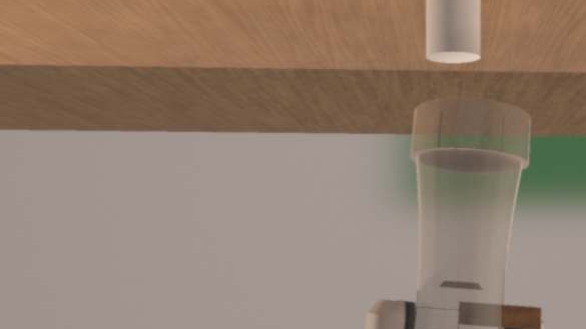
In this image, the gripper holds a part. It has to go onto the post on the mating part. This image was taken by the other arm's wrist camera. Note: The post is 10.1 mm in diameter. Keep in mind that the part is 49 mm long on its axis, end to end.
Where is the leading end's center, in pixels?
(472, 114)
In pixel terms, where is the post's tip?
(453, 57)
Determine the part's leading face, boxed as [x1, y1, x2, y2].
[414, 96, 530, 130]
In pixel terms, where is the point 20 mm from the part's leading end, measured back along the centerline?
(464, 232)
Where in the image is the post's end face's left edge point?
(426, 57)
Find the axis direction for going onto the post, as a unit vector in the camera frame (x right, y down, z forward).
[0.00, -1.00, 0.07]
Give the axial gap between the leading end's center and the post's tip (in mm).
12 mm
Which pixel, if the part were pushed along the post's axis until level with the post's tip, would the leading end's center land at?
(472, 47)
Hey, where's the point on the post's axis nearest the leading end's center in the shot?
(453, 119)
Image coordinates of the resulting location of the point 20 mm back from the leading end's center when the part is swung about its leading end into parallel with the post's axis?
(472, 233)
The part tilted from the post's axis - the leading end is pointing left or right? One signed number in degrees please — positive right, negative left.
3.9
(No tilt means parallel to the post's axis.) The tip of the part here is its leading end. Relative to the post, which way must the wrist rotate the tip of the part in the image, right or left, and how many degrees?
Left, 3.9 degrees
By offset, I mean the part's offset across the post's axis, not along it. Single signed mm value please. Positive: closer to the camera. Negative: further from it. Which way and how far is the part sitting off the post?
8
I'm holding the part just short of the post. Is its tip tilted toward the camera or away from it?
Away from the camera.
